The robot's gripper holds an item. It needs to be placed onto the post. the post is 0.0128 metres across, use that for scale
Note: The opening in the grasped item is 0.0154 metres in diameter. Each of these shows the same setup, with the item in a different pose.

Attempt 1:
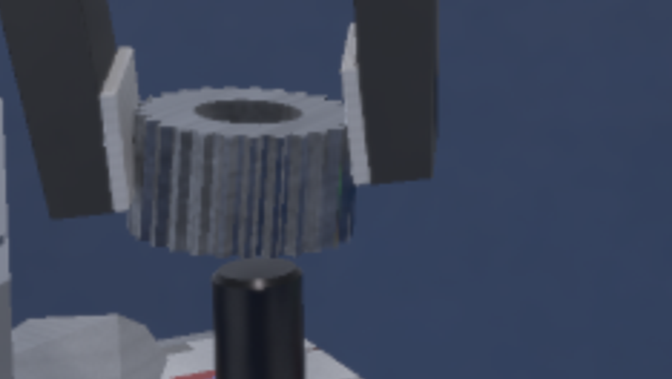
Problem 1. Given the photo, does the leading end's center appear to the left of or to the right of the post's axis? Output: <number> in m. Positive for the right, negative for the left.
-0.0020

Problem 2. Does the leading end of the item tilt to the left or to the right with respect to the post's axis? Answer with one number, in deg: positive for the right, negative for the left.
-5
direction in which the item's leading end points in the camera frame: [-0.08, 0.99, 0.09]

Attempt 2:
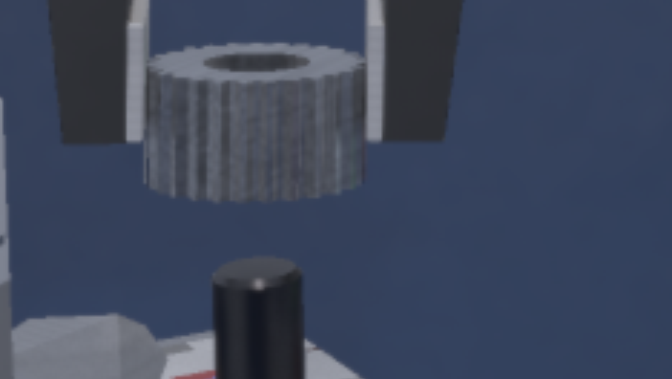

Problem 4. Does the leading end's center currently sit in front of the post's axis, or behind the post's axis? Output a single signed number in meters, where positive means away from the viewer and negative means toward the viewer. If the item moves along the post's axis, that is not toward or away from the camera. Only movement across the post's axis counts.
0.0107

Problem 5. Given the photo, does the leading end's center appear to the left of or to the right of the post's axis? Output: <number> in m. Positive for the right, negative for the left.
0.0002

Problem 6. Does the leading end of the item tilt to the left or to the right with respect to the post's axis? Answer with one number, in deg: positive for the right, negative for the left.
-2
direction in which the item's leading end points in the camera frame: [-0.02, 1.00, 0.07]

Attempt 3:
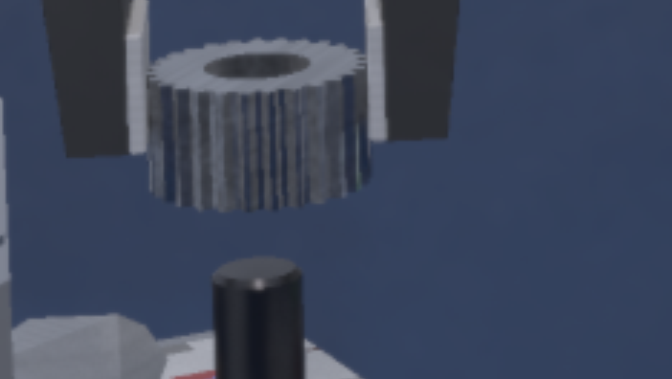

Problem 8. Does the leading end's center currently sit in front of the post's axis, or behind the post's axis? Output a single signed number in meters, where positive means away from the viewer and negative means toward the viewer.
0.0098

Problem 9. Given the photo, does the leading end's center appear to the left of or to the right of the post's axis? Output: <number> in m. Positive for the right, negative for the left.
0.0010

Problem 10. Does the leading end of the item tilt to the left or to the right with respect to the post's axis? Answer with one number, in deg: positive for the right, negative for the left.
0
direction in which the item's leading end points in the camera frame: [0.00, 0.99, 0.14]

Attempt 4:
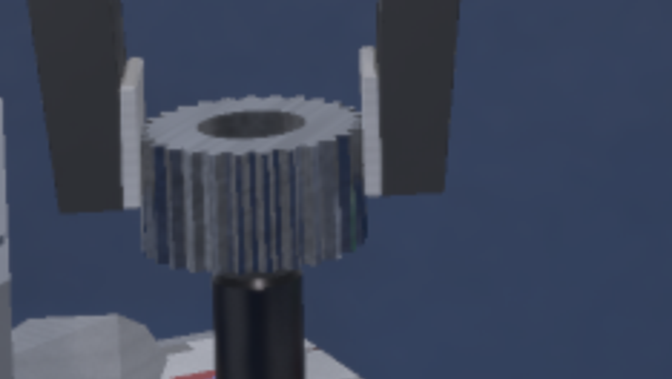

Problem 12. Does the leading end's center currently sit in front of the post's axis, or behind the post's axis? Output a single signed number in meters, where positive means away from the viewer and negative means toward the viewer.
0.0001

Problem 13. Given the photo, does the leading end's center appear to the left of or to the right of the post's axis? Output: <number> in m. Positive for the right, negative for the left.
-0.0001

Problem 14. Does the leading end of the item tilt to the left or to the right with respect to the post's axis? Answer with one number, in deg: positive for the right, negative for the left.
0
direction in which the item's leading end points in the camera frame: [0.00, 0.99, 0.14]

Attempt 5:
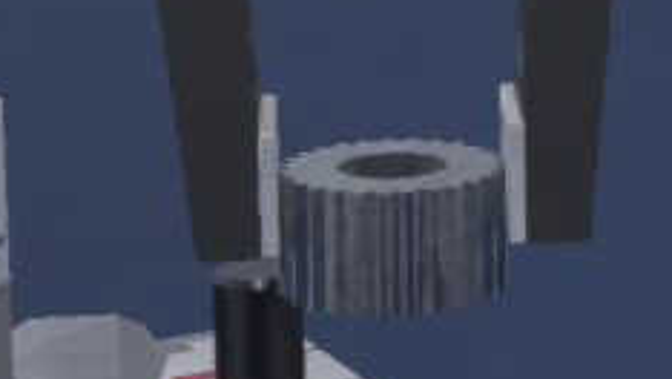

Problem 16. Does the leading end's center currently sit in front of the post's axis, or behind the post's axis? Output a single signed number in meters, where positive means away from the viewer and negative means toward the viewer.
-0.0166

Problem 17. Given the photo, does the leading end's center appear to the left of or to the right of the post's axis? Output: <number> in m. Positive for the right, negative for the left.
0.0189

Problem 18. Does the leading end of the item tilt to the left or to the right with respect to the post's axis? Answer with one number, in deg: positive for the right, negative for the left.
-1
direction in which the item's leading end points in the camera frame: [-0.01, 0.99, 0.11]

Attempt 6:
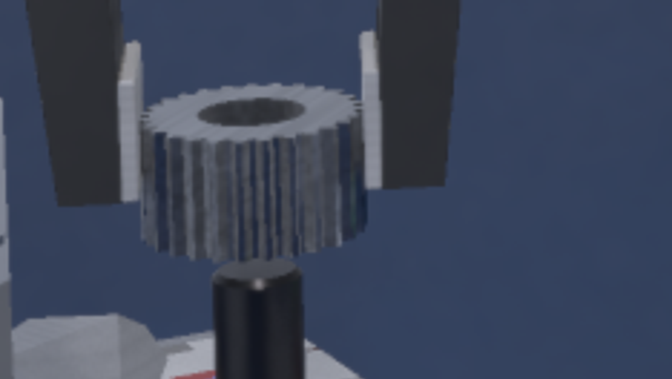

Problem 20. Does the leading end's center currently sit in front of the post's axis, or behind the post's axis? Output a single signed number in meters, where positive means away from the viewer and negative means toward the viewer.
0.0000

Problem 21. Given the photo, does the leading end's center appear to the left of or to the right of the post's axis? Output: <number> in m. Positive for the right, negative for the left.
0.0000

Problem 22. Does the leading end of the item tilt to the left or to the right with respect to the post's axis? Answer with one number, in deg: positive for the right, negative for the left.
0
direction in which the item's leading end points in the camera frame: [0.00, 0.99, 0.14]

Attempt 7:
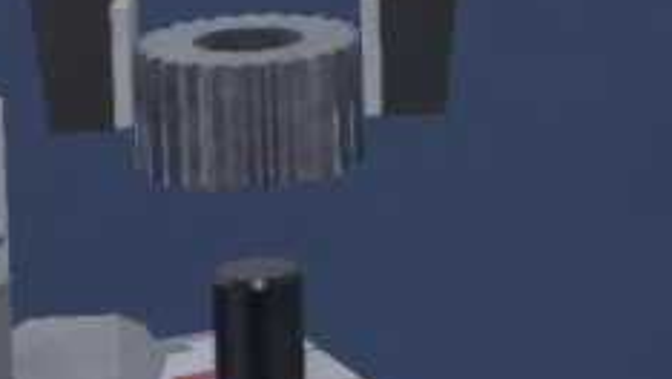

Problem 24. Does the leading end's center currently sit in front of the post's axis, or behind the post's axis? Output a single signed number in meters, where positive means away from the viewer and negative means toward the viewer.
-0.0123

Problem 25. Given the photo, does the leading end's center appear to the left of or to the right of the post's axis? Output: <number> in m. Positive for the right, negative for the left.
-0.0001

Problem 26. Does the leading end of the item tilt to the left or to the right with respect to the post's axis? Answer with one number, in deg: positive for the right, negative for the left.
0
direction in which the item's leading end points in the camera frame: [0.01, 0.99, 0.13]
